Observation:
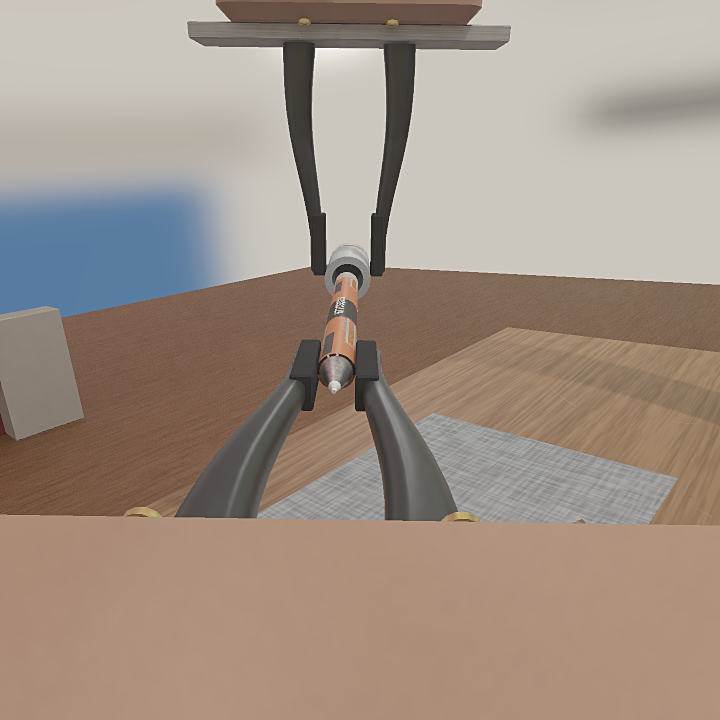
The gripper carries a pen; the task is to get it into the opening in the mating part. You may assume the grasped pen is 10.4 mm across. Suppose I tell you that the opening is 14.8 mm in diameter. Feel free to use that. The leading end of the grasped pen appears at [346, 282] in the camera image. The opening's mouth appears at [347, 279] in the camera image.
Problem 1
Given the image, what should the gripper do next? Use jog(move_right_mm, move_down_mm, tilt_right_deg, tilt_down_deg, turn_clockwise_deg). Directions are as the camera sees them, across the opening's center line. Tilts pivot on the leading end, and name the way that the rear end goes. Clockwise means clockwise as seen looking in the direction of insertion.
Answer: jog(0.3, -0.5, 0, 0, 0)
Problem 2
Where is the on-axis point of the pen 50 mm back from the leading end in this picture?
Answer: [343, 311]
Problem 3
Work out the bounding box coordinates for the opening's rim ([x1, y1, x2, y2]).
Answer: [331, 263, 363, 294]
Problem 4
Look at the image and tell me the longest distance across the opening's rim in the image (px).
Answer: 31 px
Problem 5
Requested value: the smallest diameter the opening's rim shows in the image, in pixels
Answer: 31 px
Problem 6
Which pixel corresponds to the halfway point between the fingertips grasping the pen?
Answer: [338, 355]
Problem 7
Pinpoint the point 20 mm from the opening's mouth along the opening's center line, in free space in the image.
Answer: [346, 288]
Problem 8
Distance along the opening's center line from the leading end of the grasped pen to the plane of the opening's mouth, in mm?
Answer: Hard to tell when looking along the axis: roughly 0 to 24 mm. A side view would help.
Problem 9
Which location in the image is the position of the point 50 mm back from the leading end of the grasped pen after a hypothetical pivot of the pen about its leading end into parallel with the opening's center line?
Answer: [343, 310]
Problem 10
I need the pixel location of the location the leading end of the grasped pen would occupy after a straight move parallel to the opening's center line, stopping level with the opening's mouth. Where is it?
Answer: [346, 280]
